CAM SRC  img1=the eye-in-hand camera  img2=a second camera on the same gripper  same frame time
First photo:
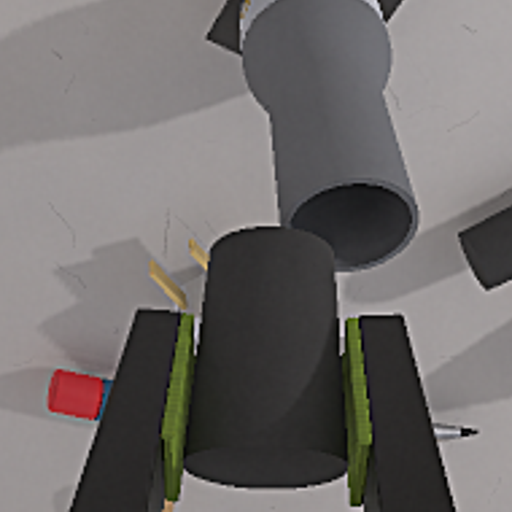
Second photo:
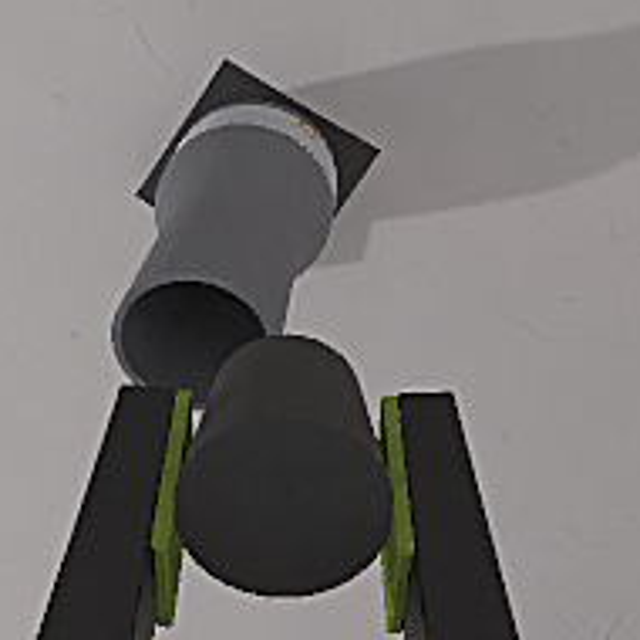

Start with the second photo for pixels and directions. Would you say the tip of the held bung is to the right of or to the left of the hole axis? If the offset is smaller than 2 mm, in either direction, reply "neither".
right

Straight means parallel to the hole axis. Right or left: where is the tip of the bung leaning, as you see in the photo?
left

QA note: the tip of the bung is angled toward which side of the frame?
Left

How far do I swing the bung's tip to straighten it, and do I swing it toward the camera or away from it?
13°, toward the camera

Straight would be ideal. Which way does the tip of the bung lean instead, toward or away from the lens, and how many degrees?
Away from the lens, 13°
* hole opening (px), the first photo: (350, 227)
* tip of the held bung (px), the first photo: (271, 258)
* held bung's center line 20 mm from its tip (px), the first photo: (268, 364)
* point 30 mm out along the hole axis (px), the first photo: (376, 358)
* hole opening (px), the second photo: (193, 344)
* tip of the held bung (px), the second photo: (286, 400)
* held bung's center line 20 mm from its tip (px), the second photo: (285, 452)
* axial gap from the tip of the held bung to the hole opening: 10 mm
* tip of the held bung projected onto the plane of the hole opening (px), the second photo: (292, 368)
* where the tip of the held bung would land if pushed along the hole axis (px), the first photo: (268, 219)

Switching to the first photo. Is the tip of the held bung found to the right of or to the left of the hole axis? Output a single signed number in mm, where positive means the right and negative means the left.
-14

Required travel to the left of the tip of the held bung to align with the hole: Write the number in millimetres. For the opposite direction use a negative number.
-14

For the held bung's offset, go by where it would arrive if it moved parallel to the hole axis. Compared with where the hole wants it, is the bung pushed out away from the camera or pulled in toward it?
Pulled in

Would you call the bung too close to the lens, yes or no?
Yes
